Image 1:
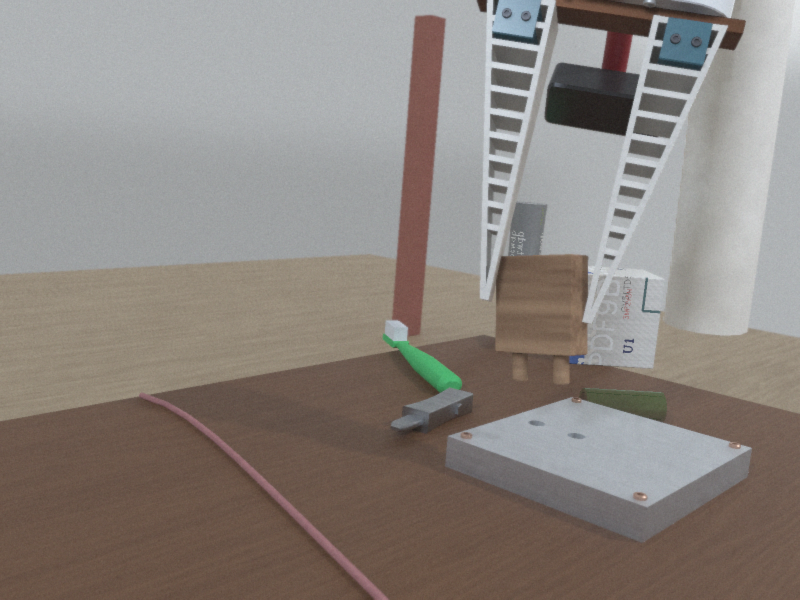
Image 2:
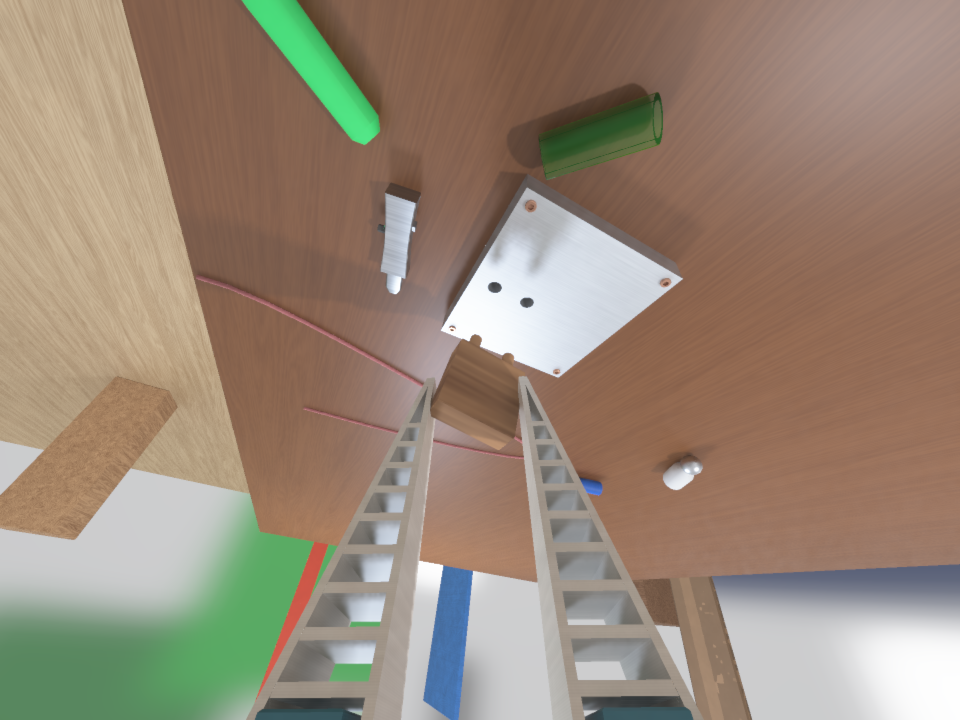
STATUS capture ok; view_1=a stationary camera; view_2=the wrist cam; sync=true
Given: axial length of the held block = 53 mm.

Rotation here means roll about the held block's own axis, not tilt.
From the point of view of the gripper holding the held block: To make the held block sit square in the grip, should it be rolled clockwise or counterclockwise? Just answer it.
Counterclockwise

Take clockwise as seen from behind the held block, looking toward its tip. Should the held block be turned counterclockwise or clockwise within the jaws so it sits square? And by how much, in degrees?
29.6° counterclockwise

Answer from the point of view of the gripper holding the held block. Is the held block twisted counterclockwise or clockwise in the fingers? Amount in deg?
29.6° clockwise
